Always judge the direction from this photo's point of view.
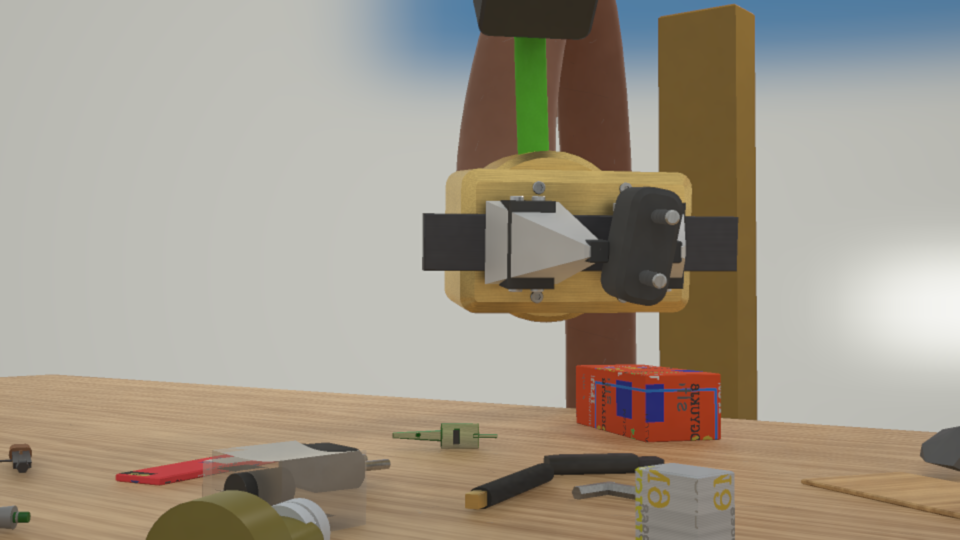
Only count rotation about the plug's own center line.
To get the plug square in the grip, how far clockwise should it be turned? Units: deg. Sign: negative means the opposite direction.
-10

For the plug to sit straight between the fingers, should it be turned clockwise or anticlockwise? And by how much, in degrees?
10° anticlockwise
